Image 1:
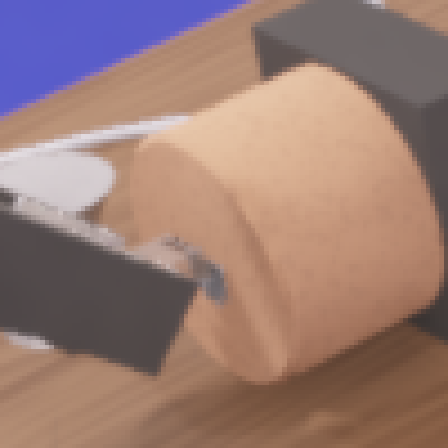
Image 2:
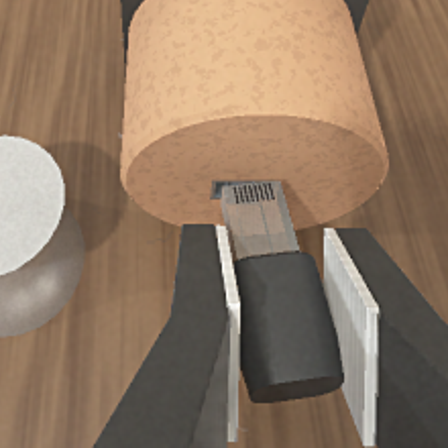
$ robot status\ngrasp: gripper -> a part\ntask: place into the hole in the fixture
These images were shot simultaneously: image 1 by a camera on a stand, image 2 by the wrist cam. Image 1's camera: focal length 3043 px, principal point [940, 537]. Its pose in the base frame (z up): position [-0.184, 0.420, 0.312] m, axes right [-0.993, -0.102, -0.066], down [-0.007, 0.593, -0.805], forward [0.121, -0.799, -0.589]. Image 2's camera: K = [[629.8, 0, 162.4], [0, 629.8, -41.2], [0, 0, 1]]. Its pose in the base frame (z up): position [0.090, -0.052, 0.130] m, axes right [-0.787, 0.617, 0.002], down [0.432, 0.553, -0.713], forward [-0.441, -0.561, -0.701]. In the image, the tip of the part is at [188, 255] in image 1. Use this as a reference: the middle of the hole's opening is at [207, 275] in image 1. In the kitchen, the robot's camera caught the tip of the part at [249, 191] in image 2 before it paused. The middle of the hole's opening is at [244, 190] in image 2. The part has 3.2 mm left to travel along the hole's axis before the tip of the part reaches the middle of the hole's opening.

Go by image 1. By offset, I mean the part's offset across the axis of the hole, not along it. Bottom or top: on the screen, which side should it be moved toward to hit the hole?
bottom
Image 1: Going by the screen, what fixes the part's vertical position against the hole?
Bring it lower
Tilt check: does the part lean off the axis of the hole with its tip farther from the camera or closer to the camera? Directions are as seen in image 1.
Farther
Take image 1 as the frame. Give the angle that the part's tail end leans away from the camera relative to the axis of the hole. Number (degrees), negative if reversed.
-8
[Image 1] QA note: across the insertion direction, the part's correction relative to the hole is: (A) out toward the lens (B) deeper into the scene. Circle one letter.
B
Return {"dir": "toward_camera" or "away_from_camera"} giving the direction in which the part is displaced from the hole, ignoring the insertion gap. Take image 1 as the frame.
{"dir": "toward_camera"}
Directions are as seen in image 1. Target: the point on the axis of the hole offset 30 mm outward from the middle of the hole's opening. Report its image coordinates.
[81, 337]
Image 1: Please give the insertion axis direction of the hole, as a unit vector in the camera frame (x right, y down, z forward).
[0.70, -0.46, 0.55]
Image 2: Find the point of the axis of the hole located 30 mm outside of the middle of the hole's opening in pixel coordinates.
[258, 352]
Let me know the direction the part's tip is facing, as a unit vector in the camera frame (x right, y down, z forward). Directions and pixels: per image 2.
[-0.12, -0.66, 0.75]
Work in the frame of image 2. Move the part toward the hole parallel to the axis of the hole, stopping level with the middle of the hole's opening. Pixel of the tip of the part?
[248, 176]
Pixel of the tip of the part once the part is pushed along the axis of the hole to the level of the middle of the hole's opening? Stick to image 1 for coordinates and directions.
[202, 248]
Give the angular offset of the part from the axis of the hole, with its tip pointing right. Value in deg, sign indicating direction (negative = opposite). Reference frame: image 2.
-8
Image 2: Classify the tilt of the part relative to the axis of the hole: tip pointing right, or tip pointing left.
Left
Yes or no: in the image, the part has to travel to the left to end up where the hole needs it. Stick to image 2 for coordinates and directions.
Yes
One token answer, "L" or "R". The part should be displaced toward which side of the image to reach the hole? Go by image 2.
L
